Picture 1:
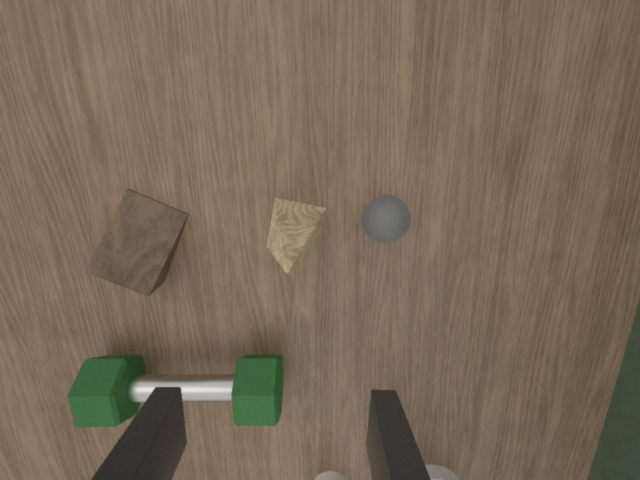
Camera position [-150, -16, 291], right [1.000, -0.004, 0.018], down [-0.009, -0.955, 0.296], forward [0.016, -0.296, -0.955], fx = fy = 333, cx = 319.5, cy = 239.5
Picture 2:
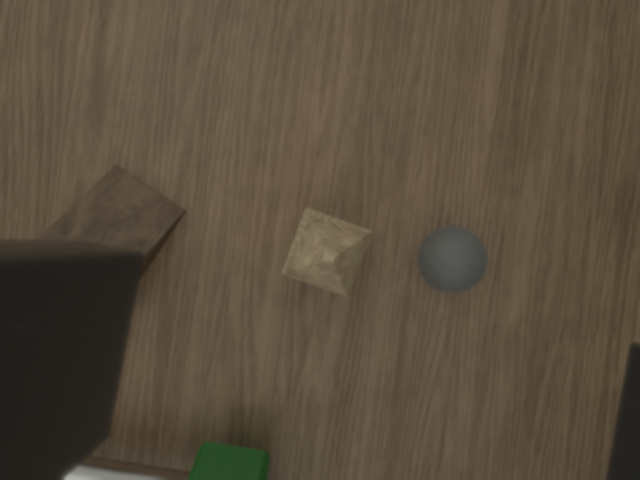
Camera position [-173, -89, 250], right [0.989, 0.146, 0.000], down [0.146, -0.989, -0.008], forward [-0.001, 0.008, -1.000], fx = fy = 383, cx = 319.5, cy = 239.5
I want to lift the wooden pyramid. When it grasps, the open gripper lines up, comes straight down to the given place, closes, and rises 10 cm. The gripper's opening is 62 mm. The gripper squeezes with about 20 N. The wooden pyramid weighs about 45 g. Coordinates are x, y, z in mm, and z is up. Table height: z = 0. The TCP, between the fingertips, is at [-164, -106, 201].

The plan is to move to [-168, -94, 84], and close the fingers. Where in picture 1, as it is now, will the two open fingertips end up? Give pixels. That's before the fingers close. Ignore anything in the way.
[240, 258] and [334, 261]

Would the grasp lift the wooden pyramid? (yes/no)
yes

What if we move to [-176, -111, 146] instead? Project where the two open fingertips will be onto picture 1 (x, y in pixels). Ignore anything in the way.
[200, 335] and [325, 337]

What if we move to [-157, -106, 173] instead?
[224, 361] and [372, 363]
